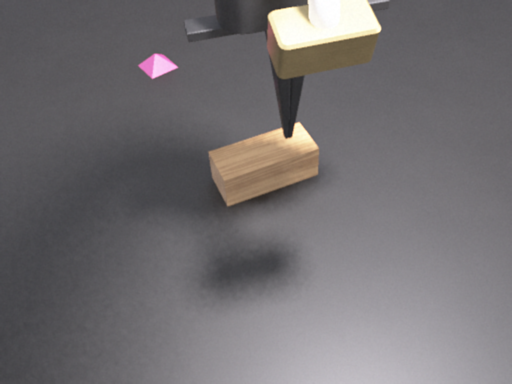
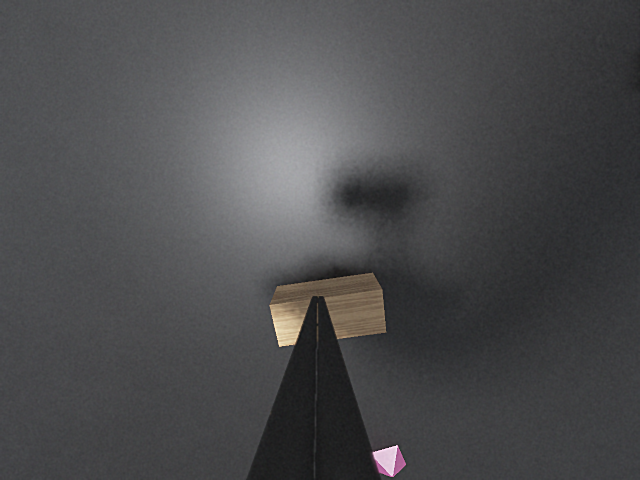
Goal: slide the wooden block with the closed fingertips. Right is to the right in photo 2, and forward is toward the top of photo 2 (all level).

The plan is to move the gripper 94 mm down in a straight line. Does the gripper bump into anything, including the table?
Yes
